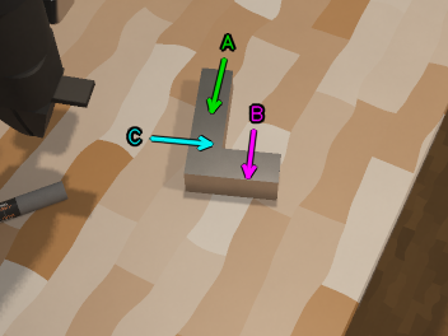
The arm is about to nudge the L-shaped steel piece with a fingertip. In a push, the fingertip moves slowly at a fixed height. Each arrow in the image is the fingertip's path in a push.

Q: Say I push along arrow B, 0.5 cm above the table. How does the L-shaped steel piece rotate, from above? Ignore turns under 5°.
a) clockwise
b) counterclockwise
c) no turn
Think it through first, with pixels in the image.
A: The push goes from (253, 130) to (248, 176).
In the image, it goes mostly down.
The center of mass is at (221, 143). Projected to the push's height, it's at (222, 149).
The push's line passes right of the center of mass.
Pushing down, right of the center of mass, turns it clockwise.
Answer: a
